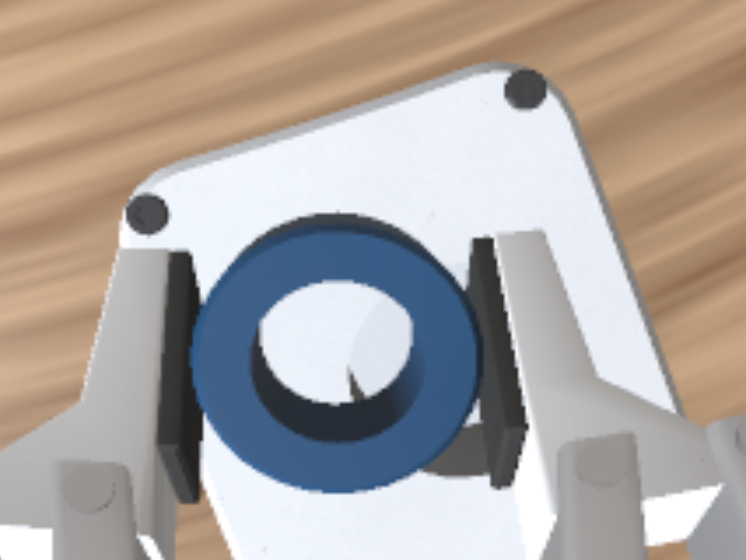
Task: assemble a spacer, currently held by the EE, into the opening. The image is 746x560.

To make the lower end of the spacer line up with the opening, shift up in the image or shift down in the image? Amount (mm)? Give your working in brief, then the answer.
Leading end at (336, 333), opening at (466, 372)
Gap along the axis ≈ 11.1 mm
Pushed straight in, it lands at (335, 318)
Its miss has a component of 56.2 px up in the image
Scale that way ≈ 7.42 px/mm
Offset = 56.2 / 7.42 = 7.6 mm
So: 7.6 mm down

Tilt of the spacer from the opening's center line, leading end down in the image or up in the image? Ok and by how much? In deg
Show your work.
Leading end at (336, 333)
10 mm back along its center line: (337, 349)
If it were straight, that would be at (337, 349)
The difference has a component of 0.0 px up in the image
At about 8.79 px/mm, that's 0.0 / 8.79 = 0.0 mm
Its rear end leans asin(0.0 / 10) = 0° that way
So: 0°
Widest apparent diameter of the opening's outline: 233 px
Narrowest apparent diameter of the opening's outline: 212 px
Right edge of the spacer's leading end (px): (463, 331)
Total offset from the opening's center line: 18.1 mm
